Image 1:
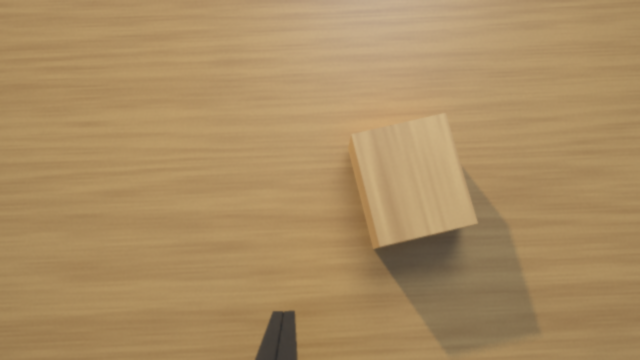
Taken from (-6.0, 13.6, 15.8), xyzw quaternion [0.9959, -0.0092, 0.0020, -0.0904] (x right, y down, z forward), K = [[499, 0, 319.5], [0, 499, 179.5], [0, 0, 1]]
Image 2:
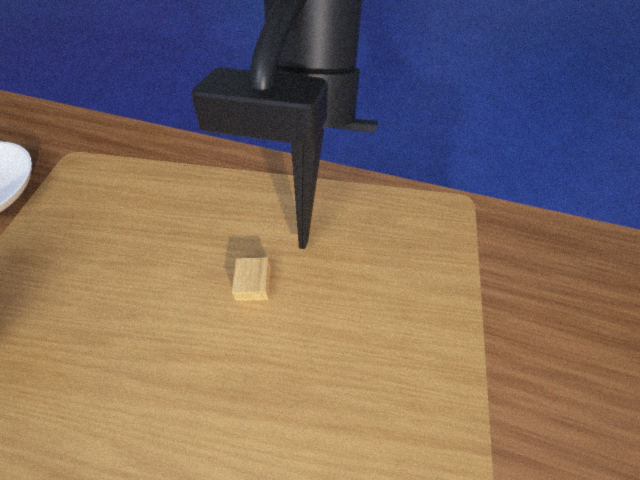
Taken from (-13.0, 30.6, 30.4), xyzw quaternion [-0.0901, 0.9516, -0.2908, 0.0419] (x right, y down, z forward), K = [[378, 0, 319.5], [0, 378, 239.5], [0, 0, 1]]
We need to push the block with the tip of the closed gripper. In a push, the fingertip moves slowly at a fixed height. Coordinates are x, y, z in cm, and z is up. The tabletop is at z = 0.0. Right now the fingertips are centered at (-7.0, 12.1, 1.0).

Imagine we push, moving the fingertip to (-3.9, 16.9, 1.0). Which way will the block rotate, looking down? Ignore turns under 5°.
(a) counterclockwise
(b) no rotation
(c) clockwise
c

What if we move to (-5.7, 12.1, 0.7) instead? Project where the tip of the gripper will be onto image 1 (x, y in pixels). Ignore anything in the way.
(328, 324)

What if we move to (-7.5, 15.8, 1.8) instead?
(261, 194)

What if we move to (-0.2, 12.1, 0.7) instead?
(516, 320)
